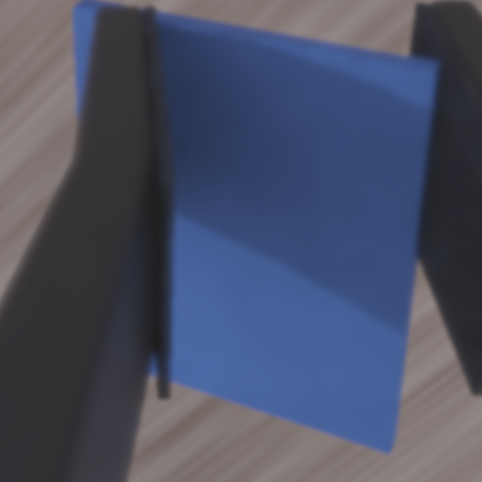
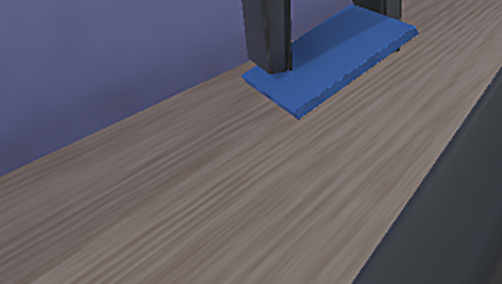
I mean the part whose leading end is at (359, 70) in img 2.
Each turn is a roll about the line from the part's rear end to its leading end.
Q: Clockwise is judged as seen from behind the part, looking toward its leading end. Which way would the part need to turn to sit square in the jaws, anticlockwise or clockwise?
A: Anticlockwise
